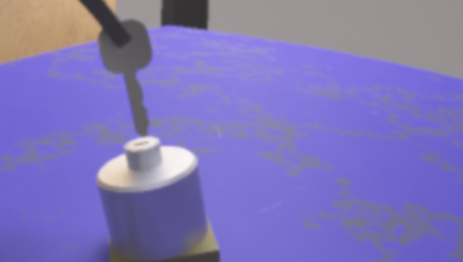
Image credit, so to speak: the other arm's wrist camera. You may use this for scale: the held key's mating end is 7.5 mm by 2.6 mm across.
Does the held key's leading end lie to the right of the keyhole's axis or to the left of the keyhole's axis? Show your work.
Tip at (145, 136), keyhole at (141, 143)
Gap along the axis ≈ 4.2 mm
Pushed straight in, it lands at (146, 144)
Its miss has a component of 5.2 px right
Scale that way ≈ 2.05 px/mm
Offset = 5.2 / 2.05 = 2.5 mm
So: right

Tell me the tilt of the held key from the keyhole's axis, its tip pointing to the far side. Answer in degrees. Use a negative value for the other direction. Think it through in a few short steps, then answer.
If it were straight, the held key would be seen about 71° from end-on
It's seen about 81° from end-on
Its tail end leans 81 - 71 = 10° to the far side, so its tip points to the near side
So: -10
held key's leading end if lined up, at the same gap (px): (139, 135)
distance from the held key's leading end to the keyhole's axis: 3.9 mm
